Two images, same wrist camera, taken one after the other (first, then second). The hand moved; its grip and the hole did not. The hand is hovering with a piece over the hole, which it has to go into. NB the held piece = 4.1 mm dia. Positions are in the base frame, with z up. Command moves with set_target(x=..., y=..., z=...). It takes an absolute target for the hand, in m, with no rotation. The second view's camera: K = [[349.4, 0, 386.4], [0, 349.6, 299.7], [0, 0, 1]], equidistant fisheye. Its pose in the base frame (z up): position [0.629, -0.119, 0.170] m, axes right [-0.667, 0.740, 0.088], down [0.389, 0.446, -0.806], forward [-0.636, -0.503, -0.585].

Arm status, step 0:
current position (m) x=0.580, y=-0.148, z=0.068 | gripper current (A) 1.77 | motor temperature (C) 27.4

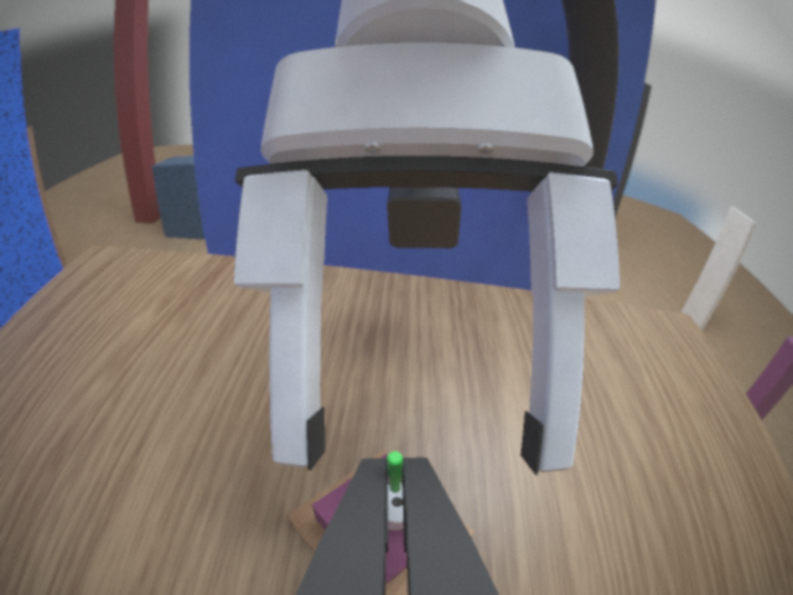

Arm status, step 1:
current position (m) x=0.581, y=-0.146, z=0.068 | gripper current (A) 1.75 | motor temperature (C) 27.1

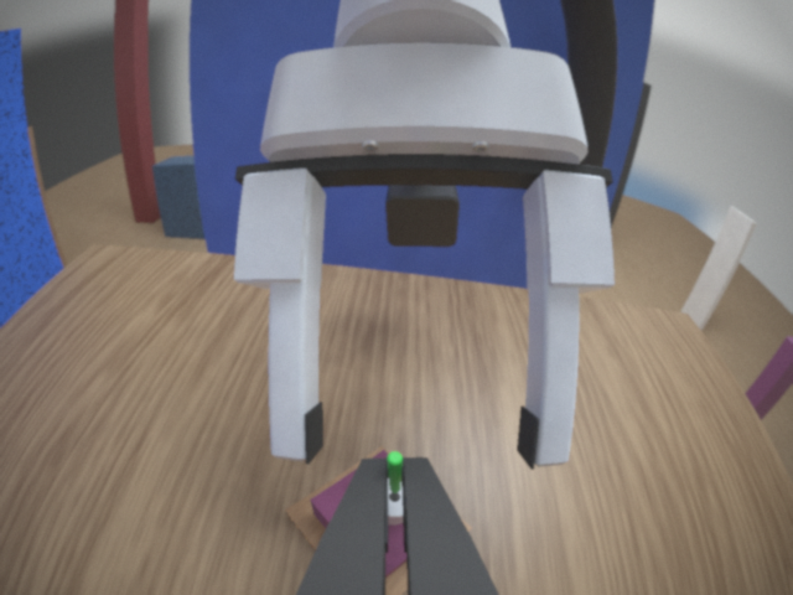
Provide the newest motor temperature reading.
27.1 C

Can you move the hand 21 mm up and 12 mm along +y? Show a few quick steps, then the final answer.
Now at x=0.581, y=-0.146, z=0.068
Move by x=0.000, y=0.012, z=0.021
x: 0.581 + 0.000 = 0.581
y: -0.146 + 0.012 = -0.134
z: 0.068 + 0.021 = 0.089
Answer: set_target(x=0.581, y=-0.134, z=0.089)

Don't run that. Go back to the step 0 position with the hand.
set_target(x=0.580, y=-0.148, z=0.068)
